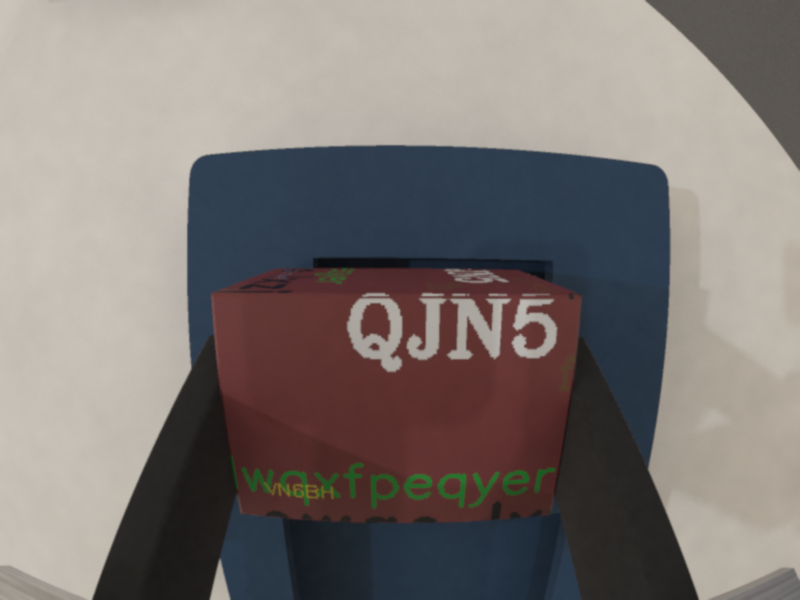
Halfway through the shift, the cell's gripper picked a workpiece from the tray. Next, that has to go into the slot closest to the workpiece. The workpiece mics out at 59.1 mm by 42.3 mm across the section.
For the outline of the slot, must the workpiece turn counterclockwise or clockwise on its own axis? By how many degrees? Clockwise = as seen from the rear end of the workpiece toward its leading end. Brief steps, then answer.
Across its leading end, its midline runs from (282, 351) to (509, 352)
Matched to the slot, that would run from (282, 351) to (509, 352)
So it's rolled about 0°
Answer: 0°

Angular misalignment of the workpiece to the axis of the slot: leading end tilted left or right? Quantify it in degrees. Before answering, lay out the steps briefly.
Leading end at (396, 353)
30 mm back along its center line: (396, 400)
If it were straight, that would be at (393, 385)
The difference has a component of 2.1 px right
At about 5.52 px/mm, that's 2.1 / 5.52 = 0.4 mm
Its rear end leans asin(0.4 / 30) = 1° that way, so its leading end points left
Answer: Left, 1°

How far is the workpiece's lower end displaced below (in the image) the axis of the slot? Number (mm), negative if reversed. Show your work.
Leading end at (396, 353), slot at (434, 347)
Gap along the axis ≈ 2.5 mm
Pushed straight in, it lands at (396, 351)
Its miss has a component of 4.2 px down in the image
Scale that way ≈ 3.86 px/mm
Offset = 4.2 / 3.86 = 1.1 mm
Answer: 1.1

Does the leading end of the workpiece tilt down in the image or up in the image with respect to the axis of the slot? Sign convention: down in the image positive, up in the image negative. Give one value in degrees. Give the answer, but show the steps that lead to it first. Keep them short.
Leading end at (396, 353)
30 mm back along its center line: (396, 400)
If it were straight, that would be at (393, 385)
The difference has a component of 14.9 px down in the image
At about 5.25 px/mm, that's 14.9 / 5.25 = 2.8 mm
Its rear end leans asin(2.8 / 30) = 5° that way, so its leading end points up in the image
Answer: -5

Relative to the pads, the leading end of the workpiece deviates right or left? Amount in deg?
0°
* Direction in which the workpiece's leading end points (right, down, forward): [-0.01, -0.17, 0.98]
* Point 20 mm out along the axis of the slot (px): (441, 364)
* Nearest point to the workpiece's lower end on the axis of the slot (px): (435, 348)
